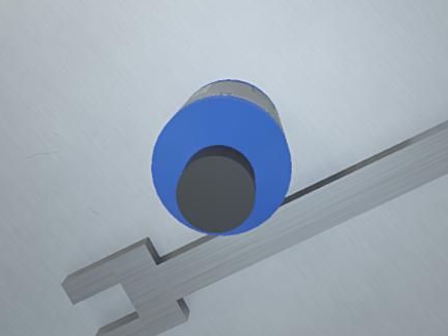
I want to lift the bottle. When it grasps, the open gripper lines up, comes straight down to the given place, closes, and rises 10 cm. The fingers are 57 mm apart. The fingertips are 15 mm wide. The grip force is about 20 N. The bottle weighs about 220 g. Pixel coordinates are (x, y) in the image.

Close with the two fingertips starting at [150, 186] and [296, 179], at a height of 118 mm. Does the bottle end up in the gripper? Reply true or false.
true
